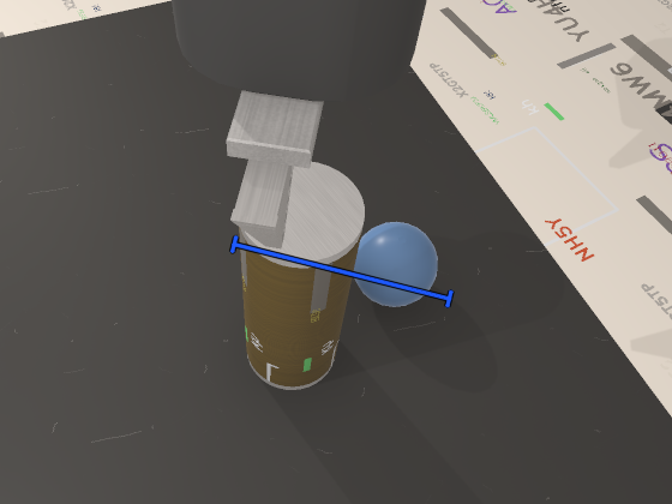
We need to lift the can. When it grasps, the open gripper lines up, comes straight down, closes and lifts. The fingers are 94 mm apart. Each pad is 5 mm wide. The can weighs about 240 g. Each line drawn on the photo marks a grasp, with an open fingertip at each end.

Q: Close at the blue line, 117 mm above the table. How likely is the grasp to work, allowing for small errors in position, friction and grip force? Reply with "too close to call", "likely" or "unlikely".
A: unlikely
